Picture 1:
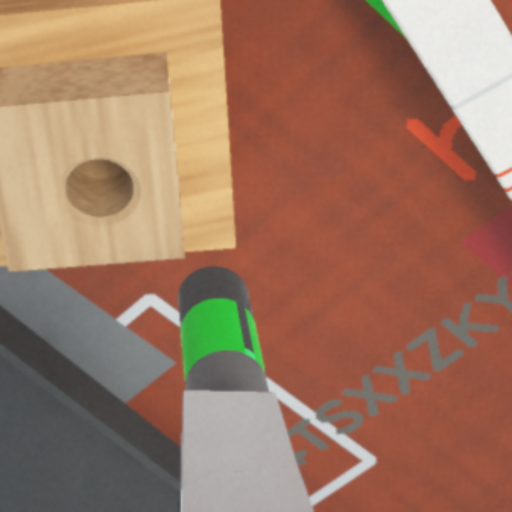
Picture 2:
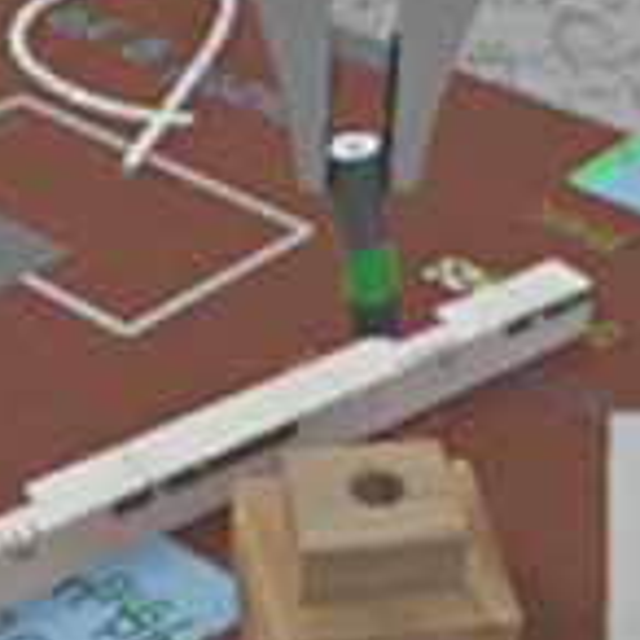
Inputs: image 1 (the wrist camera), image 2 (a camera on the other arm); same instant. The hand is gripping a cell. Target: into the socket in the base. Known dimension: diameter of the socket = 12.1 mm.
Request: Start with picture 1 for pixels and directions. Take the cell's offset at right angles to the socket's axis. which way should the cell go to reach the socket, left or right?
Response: left
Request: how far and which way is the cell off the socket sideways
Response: 17.6 mm right
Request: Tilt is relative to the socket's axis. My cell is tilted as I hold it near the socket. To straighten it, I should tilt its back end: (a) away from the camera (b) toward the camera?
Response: a
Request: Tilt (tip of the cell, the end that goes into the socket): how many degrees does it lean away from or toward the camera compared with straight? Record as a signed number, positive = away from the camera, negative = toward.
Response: 9°
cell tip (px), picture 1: x=212, y=295
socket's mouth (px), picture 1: x=99, y=192
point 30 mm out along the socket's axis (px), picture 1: x=94, y=306
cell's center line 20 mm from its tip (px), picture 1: x=224, y=375
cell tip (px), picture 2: x=377, y=327
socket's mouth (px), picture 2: x=379, y=484
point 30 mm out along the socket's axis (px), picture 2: x=386, y=368
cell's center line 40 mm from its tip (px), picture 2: x=356, y=163
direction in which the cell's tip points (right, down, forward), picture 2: [0.07, 0.87, 0.49]
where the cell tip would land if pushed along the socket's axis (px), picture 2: x=371, y=433
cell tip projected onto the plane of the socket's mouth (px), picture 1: x=201, y=190
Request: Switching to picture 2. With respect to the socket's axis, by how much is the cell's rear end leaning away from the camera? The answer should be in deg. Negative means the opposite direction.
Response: -1
